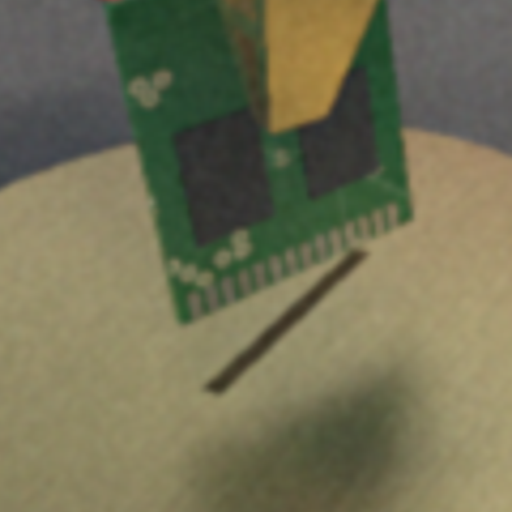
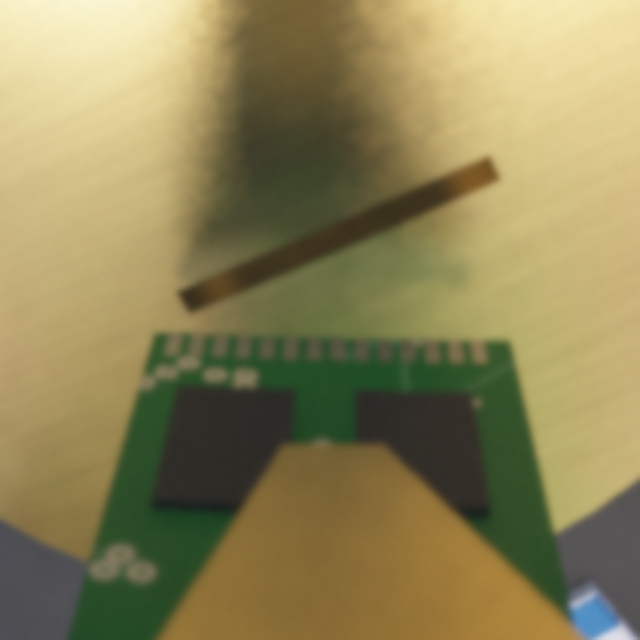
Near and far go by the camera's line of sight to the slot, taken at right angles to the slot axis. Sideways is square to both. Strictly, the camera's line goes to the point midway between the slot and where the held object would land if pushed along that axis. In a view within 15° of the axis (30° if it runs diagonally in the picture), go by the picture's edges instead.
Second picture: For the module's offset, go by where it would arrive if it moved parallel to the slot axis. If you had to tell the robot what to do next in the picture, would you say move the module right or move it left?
I'd say move it right.

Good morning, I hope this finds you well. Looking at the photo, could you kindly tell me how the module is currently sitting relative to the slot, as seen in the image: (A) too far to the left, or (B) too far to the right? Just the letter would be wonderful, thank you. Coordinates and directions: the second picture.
A

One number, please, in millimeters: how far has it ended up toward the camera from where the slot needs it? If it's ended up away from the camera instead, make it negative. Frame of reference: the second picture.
-4.8 mm

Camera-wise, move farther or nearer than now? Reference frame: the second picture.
Nearer

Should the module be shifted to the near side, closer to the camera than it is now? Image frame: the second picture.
Yes

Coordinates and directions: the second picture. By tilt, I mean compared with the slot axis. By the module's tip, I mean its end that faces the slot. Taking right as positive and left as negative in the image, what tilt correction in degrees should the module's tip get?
-3°

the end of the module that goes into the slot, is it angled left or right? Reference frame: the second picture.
right

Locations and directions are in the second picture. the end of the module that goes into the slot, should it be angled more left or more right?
left

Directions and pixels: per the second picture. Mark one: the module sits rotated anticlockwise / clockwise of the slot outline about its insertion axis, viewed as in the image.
clockwise

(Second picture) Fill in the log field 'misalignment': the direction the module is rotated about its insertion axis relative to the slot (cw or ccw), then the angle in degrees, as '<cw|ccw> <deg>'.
cw 26

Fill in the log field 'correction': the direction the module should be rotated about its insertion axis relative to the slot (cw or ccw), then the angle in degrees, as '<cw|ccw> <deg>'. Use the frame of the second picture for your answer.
ccw 26

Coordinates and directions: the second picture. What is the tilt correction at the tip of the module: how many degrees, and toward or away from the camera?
3° toward the camera

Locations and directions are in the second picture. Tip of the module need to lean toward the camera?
Yes

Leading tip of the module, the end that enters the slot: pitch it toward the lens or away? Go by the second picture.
Toward the lens
